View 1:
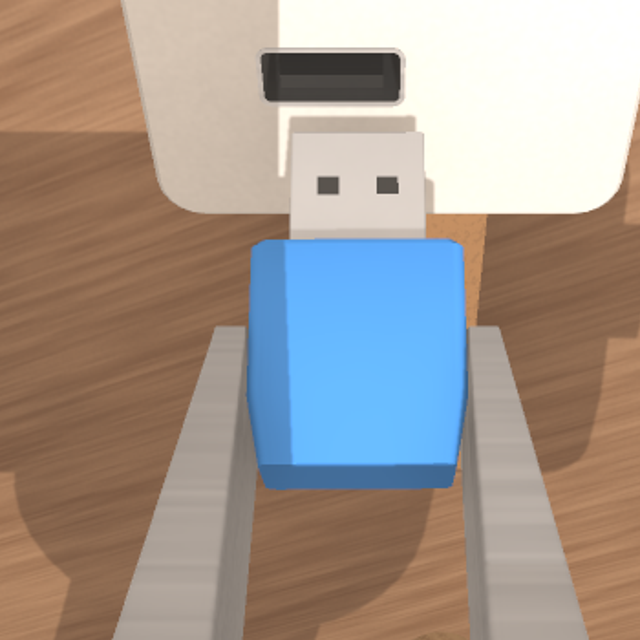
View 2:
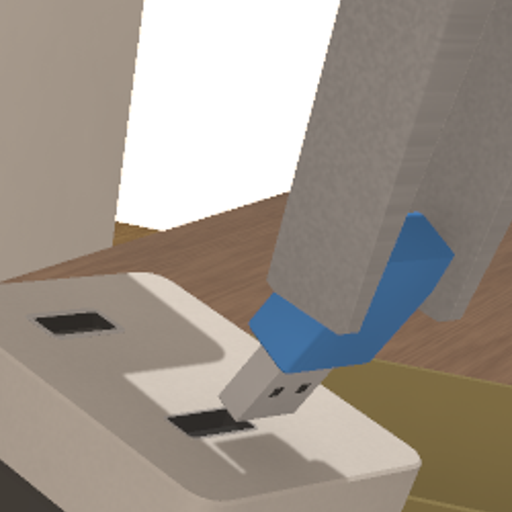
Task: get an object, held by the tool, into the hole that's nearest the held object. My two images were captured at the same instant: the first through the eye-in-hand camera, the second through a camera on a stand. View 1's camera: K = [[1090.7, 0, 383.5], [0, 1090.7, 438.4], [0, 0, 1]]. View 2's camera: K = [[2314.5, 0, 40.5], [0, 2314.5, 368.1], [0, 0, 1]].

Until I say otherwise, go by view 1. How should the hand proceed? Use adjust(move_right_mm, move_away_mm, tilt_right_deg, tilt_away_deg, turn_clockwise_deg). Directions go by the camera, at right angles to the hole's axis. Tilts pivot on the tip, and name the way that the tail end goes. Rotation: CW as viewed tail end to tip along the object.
adjust(-2.7, -3.7, -2, -20, 0)
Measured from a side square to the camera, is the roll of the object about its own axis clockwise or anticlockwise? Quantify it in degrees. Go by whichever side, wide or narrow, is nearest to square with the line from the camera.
Anticlockwise, 1 degree
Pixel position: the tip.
(358, 144)
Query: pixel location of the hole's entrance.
(331, 77)
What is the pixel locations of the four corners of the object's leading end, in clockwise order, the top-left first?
(291, 130), (423, 129), (422, 157), (295, 157)
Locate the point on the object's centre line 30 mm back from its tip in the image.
(358, 453)
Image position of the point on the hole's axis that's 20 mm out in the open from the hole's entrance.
(323, 222)
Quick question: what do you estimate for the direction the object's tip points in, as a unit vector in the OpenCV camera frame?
[-0.01, -0.95, 0.31]
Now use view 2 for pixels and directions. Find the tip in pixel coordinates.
(255, 405)
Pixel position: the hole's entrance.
(210, 423)
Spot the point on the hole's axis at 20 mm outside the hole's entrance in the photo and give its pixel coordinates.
(261, 288)
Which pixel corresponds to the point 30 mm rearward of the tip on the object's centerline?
(390, 248)
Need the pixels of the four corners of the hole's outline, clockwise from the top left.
(164, 418), (228, 408), (256, 427), (192, 438)
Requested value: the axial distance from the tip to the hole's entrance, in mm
5 mm
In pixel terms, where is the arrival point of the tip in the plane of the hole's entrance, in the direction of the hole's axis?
(243, 436)
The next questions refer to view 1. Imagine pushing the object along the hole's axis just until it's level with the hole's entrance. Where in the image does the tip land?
(358, 113)
